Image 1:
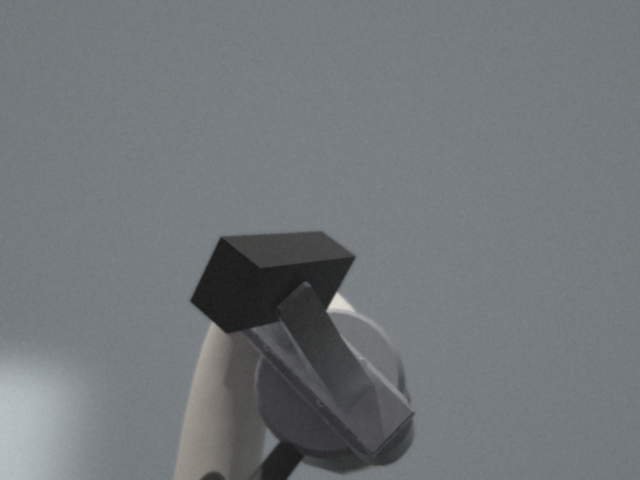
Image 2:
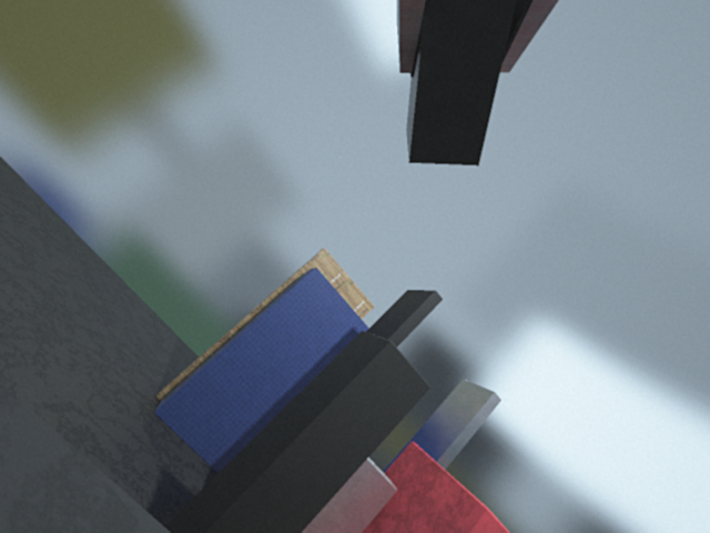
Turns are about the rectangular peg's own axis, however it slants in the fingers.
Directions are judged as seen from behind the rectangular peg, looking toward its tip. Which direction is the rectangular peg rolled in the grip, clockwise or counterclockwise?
Clockwise
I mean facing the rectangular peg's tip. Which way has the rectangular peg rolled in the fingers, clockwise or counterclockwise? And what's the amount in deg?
Counterclockwise, 5°
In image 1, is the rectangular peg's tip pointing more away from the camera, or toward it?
Toward
